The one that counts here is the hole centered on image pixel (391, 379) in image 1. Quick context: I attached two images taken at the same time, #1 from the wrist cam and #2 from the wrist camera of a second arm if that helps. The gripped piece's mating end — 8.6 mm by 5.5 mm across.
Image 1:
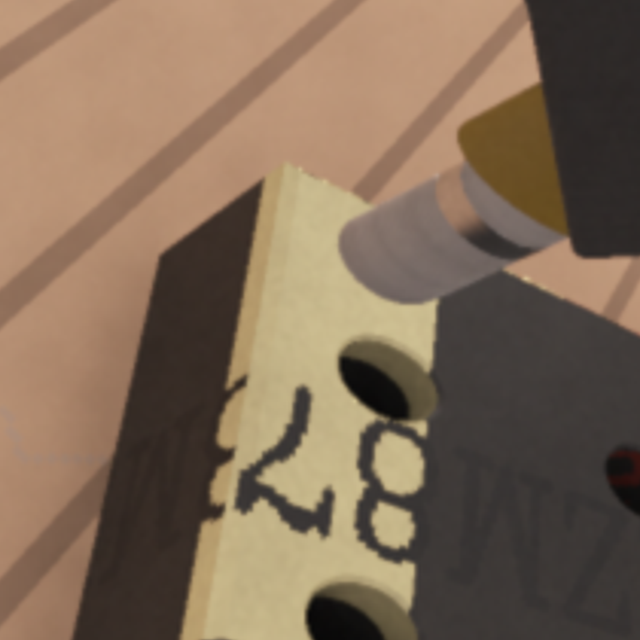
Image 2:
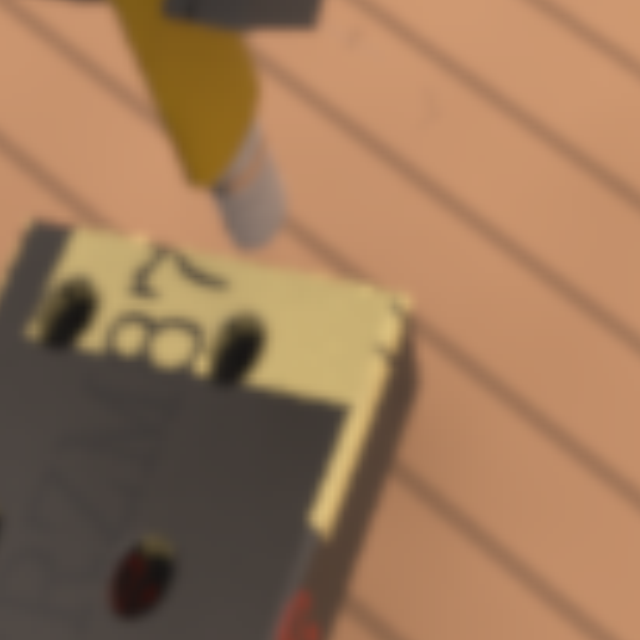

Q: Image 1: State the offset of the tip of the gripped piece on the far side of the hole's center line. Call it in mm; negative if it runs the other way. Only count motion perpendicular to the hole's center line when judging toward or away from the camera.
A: -5
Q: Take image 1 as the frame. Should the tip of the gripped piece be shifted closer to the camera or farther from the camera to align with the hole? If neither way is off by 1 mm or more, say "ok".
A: farther
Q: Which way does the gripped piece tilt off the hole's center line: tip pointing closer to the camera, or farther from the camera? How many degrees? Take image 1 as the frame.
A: farther, 2°
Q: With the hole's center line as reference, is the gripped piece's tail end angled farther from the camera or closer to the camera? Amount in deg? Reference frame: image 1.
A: closer, 2°
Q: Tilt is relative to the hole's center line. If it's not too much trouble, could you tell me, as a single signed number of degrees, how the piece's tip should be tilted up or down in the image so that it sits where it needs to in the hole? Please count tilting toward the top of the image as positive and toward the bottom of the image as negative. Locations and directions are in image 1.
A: -5°
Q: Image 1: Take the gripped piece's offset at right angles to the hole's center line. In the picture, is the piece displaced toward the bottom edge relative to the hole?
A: No
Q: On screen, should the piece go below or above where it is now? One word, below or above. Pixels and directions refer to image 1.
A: below
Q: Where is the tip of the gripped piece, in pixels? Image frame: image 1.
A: (387, 262)
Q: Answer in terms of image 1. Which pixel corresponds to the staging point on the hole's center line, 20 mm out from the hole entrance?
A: (584, 266)
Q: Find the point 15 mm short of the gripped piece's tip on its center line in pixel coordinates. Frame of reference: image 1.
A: (549, 183)
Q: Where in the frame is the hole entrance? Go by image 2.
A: (234, 348)
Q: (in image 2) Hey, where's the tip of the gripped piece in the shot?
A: (258, 217)
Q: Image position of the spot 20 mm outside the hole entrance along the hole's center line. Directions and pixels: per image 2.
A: (203, 228)
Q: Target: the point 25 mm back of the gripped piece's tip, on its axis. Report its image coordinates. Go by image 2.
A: (194, 56)
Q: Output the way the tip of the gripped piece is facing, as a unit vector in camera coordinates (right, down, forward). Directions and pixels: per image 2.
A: [0.12, 0.55, 0.82]
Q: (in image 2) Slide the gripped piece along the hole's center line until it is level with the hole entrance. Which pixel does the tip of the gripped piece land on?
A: (273, 279)
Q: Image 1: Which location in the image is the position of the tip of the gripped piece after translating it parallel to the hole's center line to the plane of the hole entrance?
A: (291, 324)
